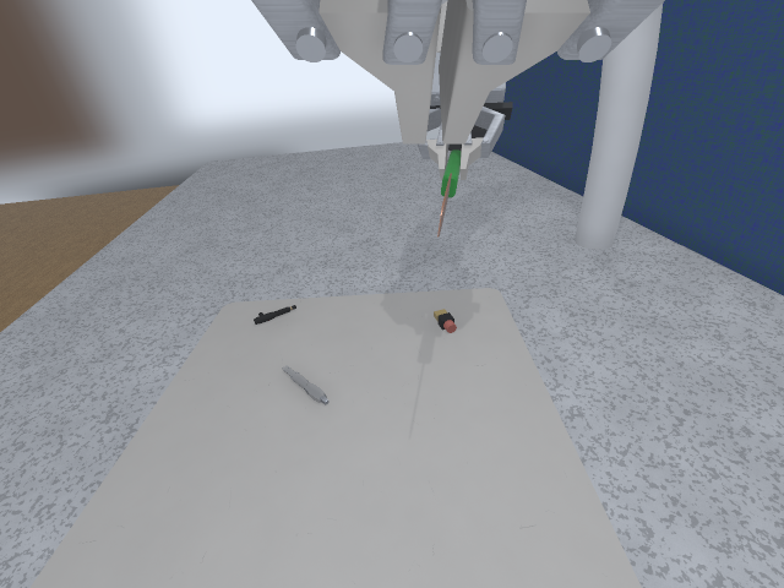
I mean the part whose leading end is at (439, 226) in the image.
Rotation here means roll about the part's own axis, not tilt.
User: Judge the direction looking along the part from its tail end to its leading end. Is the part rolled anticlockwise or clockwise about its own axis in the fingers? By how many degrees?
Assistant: anticlockwise, 7.4 degrees
